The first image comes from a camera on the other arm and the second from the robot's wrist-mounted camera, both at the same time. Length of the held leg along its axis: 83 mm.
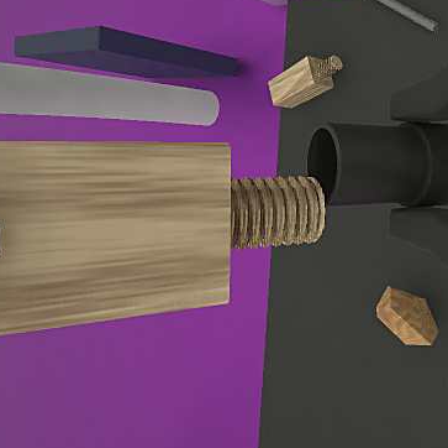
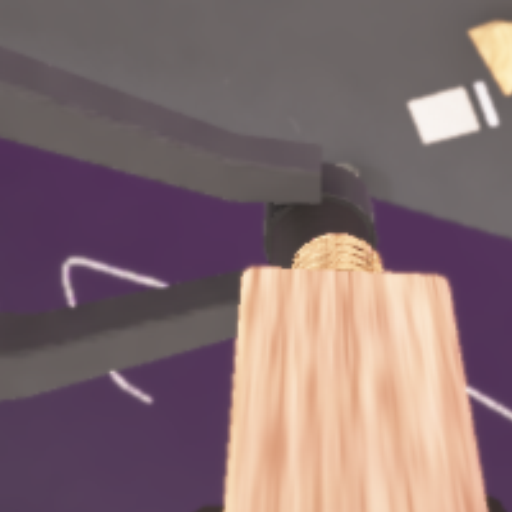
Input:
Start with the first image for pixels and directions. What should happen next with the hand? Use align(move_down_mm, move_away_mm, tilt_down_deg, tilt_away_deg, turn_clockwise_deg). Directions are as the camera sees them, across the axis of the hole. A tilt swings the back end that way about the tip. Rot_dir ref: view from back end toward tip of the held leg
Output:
align(-10.5, -2.1, 0, 1, 0)
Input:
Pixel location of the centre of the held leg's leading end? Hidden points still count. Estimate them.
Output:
x=312, y=209
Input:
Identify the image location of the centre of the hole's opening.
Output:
x=321, y=164
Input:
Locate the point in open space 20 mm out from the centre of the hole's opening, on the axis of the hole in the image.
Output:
x=233, y=164
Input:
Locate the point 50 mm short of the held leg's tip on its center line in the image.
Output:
x=44, y=224
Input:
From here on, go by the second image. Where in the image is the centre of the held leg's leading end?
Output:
x=336, y=270
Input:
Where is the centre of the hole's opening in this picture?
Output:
x=325, y=314
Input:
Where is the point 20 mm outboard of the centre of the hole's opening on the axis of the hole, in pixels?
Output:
x=329, y=389
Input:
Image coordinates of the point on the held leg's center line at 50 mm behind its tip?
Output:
x=344, y=489
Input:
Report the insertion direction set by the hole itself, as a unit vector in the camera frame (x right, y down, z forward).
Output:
[-0.04, -0.48, 0.88]
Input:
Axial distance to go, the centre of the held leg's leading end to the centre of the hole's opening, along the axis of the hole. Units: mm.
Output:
1.6 mm
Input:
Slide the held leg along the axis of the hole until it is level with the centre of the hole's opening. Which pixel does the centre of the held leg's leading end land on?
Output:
x=335, y=265
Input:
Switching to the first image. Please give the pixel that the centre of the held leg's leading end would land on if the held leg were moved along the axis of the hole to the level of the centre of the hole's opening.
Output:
x=318, y=208
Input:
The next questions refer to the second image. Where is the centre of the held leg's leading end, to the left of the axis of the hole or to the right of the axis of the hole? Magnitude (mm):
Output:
Right, 2.5 mm
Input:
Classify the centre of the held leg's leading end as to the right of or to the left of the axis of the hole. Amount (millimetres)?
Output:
Right, 2.5 mm
